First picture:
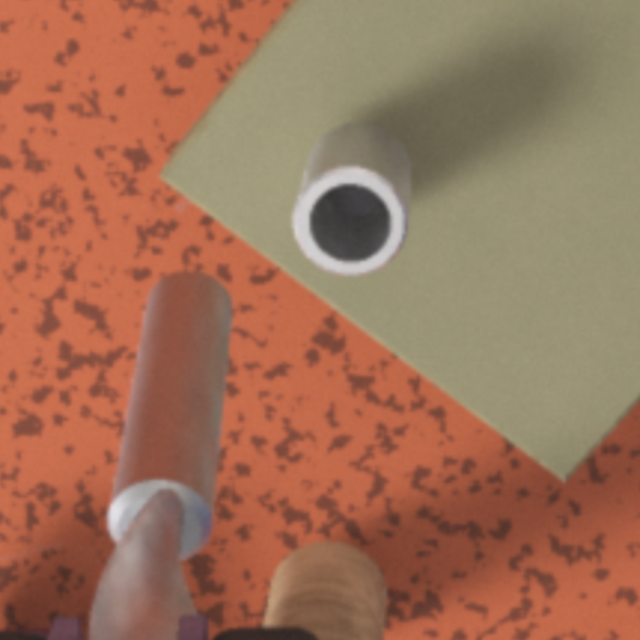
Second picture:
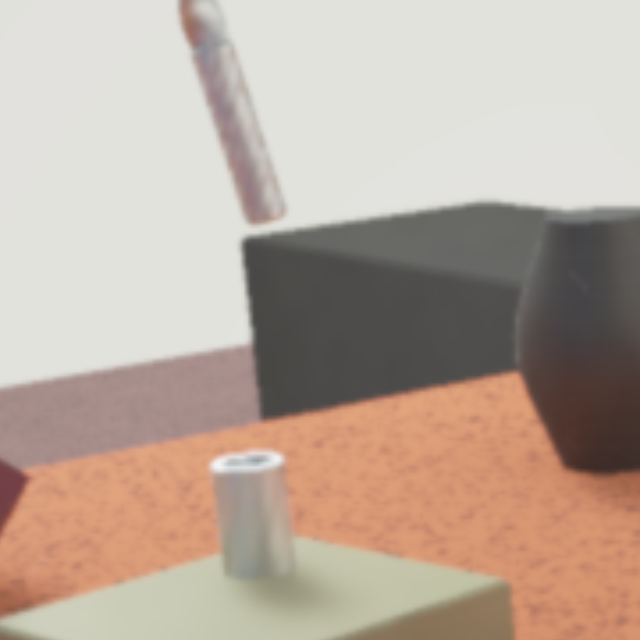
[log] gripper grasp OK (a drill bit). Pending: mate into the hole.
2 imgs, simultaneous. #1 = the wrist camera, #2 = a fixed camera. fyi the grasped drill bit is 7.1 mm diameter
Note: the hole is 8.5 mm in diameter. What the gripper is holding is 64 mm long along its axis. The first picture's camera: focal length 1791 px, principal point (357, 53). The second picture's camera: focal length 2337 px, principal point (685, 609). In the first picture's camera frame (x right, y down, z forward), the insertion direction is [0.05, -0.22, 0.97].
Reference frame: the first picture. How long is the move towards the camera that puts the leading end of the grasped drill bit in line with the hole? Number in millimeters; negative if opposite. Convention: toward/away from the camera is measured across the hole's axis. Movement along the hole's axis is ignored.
-1.9
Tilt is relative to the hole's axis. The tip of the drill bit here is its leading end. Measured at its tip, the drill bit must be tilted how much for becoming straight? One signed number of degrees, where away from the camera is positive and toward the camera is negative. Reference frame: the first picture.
+10°
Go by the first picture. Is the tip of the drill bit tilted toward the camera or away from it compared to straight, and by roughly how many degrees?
Toward the camera, 10°
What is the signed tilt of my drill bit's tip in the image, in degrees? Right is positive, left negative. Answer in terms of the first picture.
-6°
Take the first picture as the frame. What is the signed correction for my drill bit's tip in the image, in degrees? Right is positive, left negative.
6°
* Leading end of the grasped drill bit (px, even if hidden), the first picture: (190, 302)
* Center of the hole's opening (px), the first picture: (350, 223)
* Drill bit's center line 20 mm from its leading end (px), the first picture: (170, 450)
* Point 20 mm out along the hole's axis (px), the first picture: (338, 291)
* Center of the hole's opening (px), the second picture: (247, 461)
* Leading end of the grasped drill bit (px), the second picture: (268, 220)
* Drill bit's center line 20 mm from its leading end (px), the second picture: (228, 99)
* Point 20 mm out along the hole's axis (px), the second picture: (232, 339)
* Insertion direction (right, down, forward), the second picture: [0.06, 0.95, 0.29]
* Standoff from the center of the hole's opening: 37.0 mm
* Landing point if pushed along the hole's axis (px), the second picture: (293, 444)
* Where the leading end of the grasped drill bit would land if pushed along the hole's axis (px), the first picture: (241, 174)
